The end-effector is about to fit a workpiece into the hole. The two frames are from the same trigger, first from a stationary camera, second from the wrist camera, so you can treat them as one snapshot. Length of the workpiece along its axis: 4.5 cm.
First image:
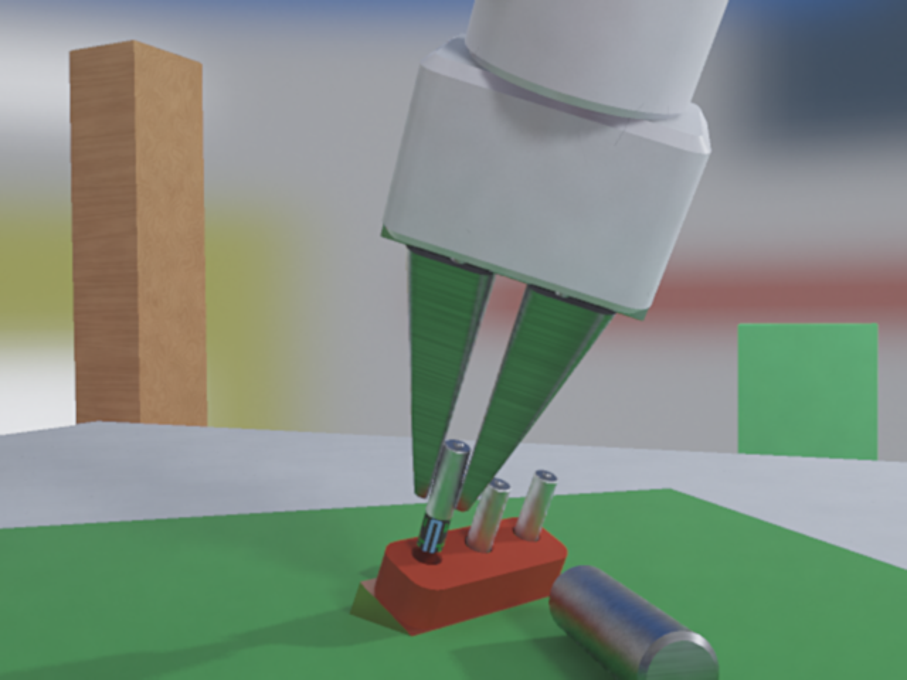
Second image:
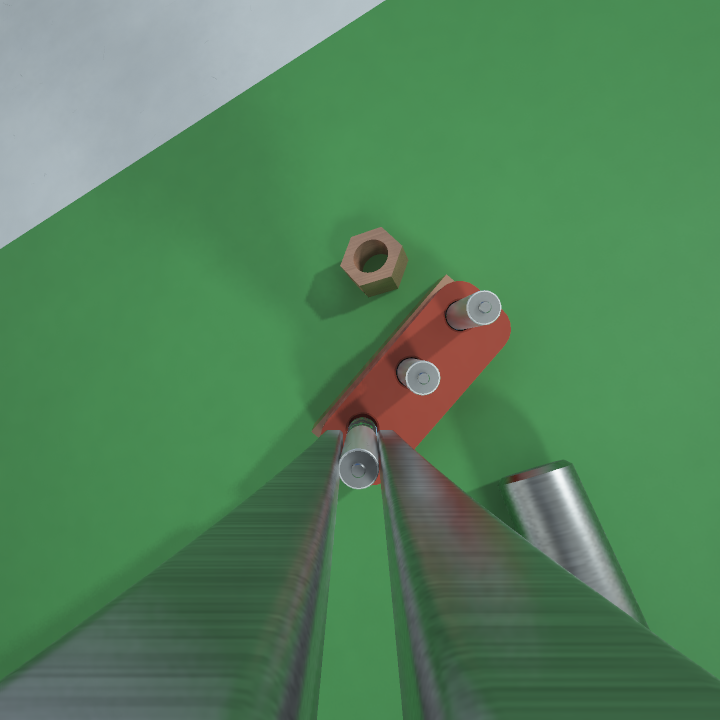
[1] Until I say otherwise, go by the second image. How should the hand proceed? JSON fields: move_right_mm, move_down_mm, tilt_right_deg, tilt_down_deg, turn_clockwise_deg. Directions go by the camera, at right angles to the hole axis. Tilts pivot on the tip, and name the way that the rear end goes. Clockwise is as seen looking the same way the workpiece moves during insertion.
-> {"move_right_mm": 0.0, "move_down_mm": 0.0, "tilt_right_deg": 1, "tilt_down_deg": -1, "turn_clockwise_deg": 0}
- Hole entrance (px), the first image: (426, 555)
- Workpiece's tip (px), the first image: (429, 545)
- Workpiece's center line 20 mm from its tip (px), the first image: (442, 501)
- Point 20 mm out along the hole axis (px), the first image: (440, 511)
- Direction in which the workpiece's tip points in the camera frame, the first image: [-0.24, 0.91, 0.33]
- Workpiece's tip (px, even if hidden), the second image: (362, 431)
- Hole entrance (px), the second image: (362, 429)
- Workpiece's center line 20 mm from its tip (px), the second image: (361, 445)
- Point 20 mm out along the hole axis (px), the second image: (362, 441)
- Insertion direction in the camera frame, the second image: [0.01, -0.03, 1.00]
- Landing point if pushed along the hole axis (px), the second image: (362, 429)
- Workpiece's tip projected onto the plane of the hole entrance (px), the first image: (426, 555)
